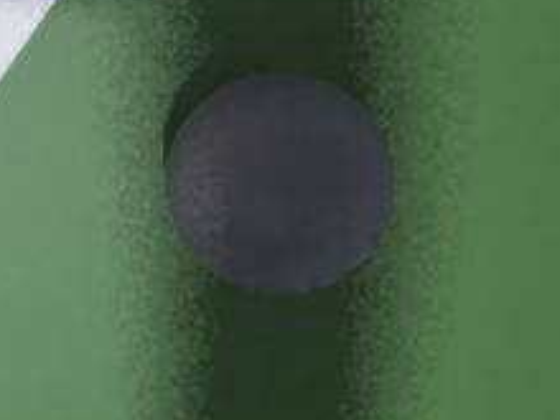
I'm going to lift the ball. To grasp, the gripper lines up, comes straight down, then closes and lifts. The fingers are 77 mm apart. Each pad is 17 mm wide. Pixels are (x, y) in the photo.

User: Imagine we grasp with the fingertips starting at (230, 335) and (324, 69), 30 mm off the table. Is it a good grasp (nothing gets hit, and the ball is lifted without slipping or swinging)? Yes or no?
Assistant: Yes
